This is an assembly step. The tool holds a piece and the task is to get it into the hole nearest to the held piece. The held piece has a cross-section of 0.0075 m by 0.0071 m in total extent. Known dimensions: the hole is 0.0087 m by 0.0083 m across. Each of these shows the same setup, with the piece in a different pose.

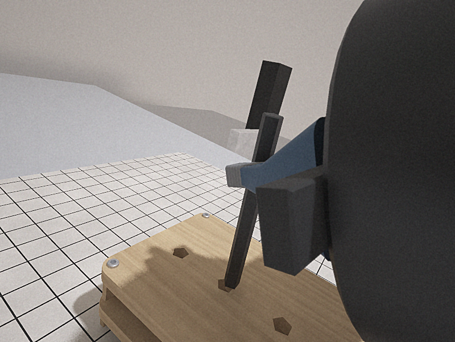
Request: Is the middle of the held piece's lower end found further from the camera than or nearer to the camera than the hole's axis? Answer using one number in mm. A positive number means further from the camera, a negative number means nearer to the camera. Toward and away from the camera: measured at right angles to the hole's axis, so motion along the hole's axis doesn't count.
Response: -1

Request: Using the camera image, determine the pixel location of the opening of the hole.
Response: [225, 285]

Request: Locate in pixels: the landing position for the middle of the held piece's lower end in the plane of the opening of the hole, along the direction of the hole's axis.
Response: [229, 288]

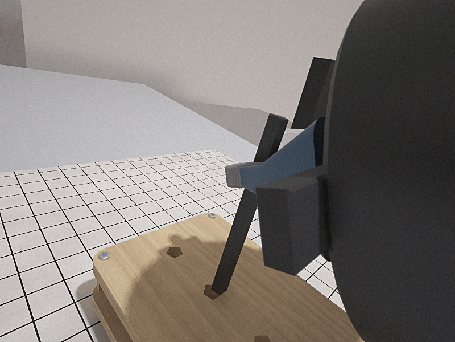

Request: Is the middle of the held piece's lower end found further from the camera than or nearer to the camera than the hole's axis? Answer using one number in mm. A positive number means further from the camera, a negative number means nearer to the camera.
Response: 1

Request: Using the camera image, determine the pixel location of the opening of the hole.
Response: [212, 291]

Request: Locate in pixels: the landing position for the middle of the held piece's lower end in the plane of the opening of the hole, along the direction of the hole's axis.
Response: [217, 291]

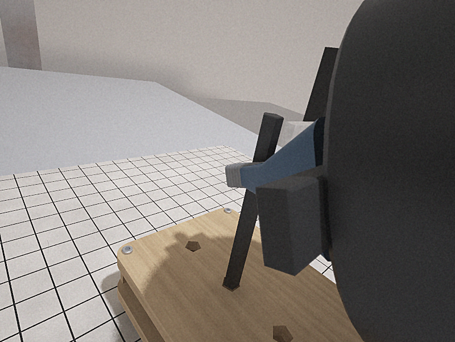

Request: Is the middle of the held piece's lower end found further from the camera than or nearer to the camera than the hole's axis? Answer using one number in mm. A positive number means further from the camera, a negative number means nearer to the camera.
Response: 0

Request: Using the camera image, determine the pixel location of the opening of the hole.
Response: [230, 283]

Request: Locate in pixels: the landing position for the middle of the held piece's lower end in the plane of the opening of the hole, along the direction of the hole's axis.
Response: [230, 283]
